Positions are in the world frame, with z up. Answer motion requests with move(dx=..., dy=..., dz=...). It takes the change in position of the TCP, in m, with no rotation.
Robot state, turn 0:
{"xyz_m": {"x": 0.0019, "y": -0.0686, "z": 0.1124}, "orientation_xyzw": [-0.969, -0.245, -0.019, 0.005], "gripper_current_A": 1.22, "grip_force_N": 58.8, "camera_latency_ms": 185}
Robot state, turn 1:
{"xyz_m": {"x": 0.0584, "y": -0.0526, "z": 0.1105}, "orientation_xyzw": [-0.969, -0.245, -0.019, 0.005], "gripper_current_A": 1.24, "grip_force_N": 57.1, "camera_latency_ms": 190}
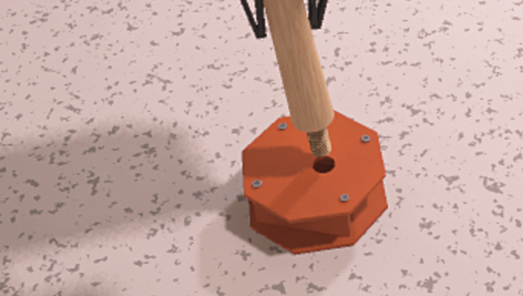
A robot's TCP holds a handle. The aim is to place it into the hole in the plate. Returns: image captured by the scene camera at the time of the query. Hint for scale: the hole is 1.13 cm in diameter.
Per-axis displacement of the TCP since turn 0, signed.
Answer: {"x": 0.0565, "y": 0.0160, "z": -0.0019}
